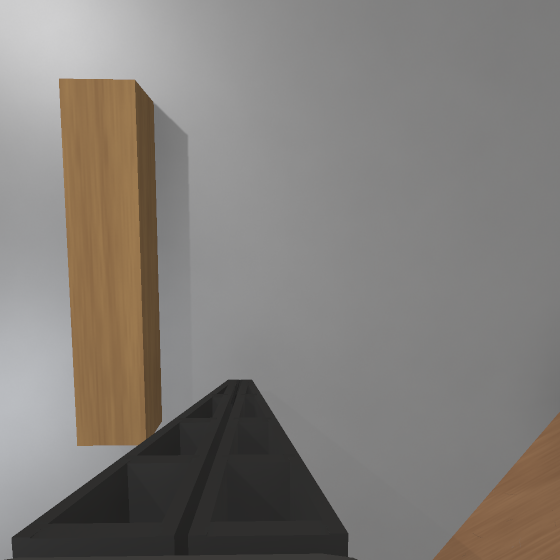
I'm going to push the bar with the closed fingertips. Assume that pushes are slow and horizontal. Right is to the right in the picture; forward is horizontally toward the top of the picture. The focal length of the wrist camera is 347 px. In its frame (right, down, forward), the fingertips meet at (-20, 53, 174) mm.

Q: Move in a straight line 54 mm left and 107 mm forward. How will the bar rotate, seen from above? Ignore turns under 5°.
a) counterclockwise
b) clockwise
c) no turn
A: a
